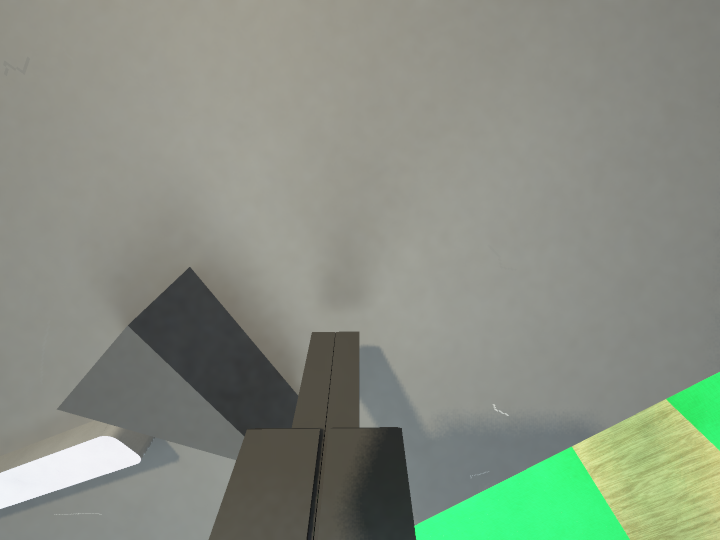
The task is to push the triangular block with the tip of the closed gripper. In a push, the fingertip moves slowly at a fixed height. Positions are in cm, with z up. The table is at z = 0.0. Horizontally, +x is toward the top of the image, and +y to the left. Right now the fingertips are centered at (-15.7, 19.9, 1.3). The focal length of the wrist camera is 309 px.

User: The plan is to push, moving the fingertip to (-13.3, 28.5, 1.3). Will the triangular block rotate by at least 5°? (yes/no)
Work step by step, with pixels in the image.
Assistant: The push goes from (336, 340) to (91, 289).
In the image, it goes mostly left.
The center of mass is at (190, 370). Projected to the push's height, it's at (197, 360).
The push's line passes above the center of mass.
Pushing left, above the center of mass, turns it counterclockwise.
Answer: yes
